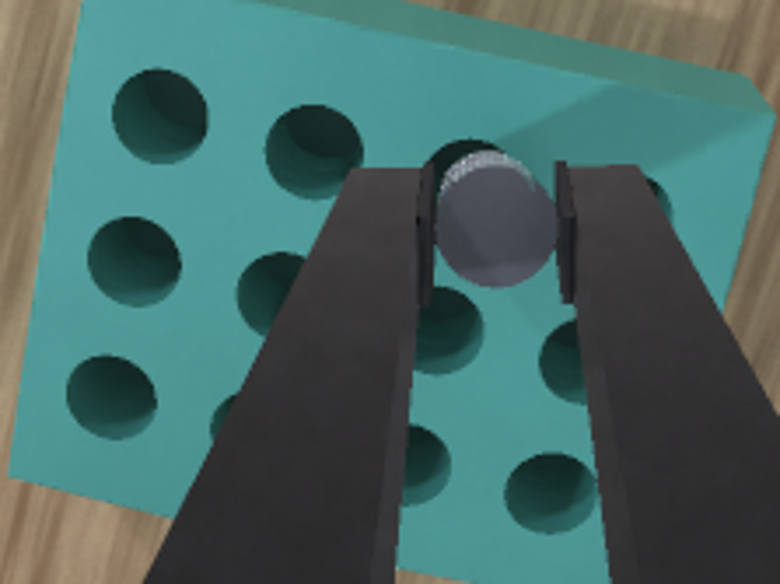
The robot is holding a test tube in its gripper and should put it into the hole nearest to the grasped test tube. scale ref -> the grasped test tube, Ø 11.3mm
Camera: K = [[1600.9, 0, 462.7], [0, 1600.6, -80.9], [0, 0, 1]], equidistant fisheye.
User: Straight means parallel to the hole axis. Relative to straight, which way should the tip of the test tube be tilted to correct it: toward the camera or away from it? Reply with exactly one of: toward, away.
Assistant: toward
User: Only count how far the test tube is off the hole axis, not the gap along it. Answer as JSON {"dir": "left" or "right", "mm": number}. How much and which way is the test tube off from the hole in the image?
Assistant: {"dir": "right", "mm": 2.1}
